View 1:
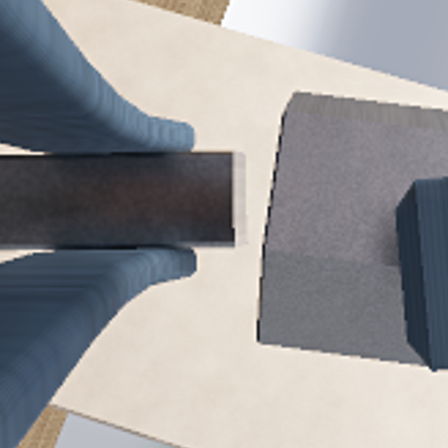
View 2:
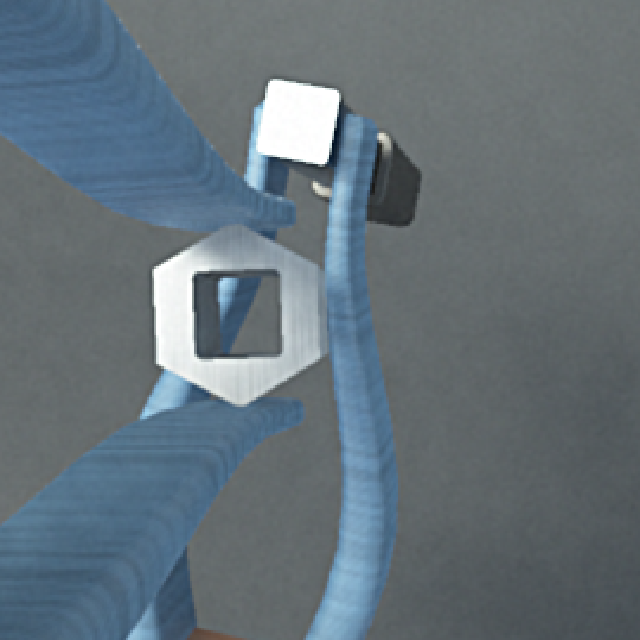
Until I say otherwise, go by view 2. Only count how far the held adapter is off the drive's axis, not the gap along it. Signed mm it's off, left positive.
5 mm

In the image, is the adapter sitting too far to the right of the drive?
No

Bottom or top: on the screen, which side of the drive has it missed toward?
bottom

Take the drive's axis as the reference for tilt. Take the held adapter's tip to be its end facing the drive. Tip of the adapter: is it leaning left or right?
Left.

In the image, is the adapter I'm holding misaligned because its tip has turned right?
No

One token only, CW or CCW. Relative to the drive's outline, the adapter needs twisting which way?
CW

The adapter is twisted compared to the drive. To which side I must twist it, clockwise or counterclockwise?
Clockwise

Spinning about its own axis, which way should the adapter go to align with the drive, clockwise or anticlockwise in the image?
It should go clockwise.
